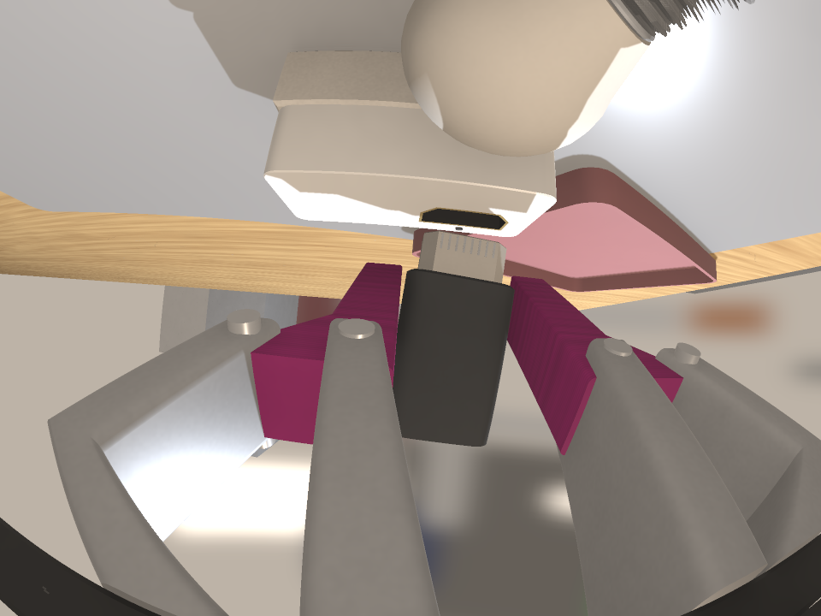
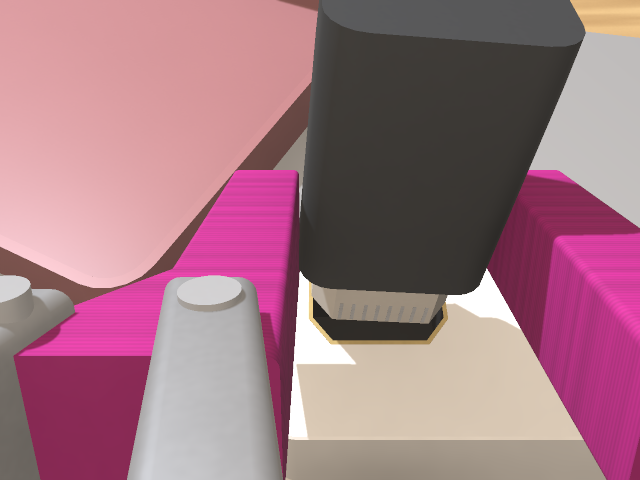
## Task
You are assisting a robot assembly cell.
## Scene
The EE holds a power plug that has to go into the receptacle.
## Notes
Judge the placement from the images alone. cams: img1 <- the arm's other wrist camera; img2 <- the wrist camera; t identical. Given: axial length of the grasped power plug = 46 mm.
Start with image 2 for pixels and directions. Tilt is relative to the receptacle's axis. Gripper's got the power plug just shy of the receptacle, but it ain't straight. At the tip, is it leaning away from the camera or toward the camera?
Toward
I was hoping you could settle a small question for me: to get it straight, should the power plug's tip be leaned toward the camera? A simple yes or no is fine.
No
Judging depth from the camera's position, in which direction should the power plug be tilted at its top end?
Toward the camera's position
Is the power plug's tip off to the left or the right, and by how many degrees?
The left, 4°
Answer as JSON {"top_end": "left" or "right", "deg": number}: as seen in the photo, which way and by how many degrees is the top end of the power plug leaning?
{"top_end": "right", "deg": 4}
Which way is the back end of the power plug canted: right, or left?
It's canted right.
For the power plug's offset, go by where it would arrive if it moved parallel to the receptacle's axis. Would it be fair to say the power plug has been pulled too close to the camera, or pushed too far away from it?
pulled
